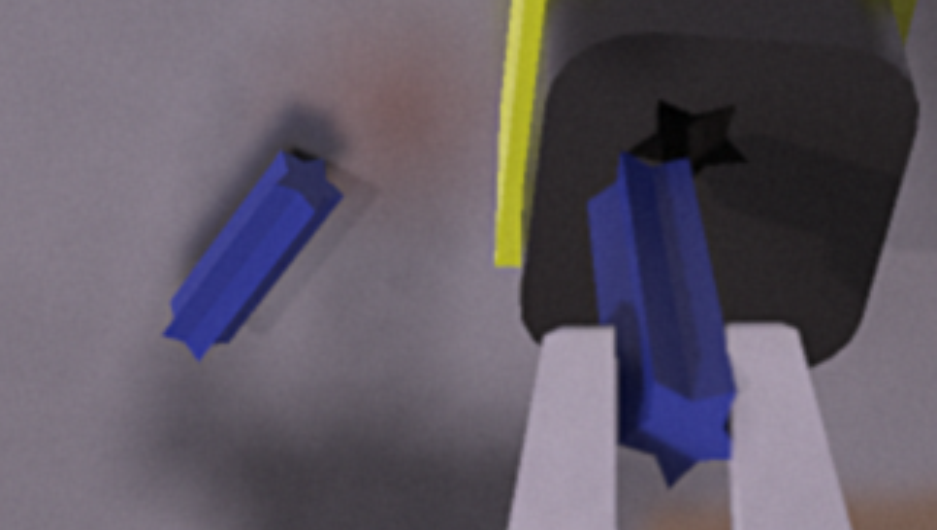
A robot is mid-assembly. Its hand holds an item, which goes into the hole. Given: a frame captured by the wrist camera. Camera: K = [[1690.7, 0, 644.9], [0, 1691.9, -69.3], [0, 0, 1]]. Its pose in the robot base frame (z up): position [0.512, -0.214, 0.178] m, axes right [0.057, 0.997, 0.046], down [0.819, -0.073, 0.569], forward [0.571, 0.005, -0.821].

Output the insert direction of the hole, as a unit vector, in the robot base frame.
[0.00, 0.00, -1.00]
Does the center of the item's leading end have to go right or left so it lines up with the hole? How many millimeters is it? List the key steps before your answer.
Tip at (644, 194), hole at (689, 142)
Gap along the axis ≈ 11.0 mm
Pushed straight in, it lands at (639, 119)
Its miss has a component of 47.5 px left
Scale that way ≈ 9.72 px/mm
Offset = 47.5 / 9.72 = 4.9 mm
Answer: 4.9 mm right
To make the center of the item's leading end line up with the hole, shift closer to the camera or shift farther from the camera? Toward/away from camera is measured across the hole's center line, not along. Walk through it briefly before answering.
Tip at (644, 194), hole at (689, 142)
Gap along the axis ≈ 11.0 mm
Pushed straight in, it lands at (639, 119)
Its miss has a component of 27.3 px closer to the camera
Scale that way ≈ 7.33 px/mm
Offset = 27.3 / 7.33 = 3.7 mm
Answer: farther
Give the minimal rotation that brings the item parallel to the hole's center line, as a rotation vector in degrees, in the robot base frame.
[3, 11, 0]
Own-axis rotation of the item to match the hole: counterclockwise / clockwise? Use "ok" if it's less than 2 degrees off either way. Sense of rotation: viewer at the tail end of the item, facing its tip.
counterclockwise
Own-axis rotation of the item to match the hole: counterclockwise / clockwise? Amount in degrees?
5 degrees counterclockwise
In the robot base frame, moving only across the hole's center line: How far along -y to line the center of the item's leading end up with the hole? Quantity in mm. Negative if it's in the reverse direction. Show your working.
Move right ≈ 4.9 mm, along [-0.01, 1.00, 0.00]
Move farther from the camera ≈ 3.7 mm, along [1.00, 0.01, 0.00]
y: 4.9 × 1.0 + 3.7 × 0.01 = 4.9 mm
Answer: -4.9
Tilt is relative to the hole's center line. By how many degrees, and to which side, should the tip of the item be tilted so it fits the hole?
3° to the right
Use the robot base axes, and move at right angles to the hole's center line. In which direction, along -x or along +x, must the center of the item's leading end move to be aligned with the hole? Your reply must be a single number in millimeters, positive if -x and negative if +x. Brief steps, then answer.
Move right ≈ 4.9 mm, along [-0.01, 1.00, 0.00]
Move farther from the camera ≈ 3.7 mm, along [1.00, 0.01, 0.00]
x: 4.9 × -0.01 + 3.7 × 1.0 = 3.7 mm
Answer: -3.7
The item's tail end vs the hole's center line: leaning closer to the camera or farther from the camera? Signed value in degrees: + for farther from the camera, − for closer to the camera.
-11
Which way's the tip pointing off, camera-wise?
Away from the camera.
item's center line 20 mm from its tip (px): (665, 318)
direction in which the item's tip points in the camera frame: [-0.09, -0.39, 0.92]
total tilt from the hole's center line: 12 degrees
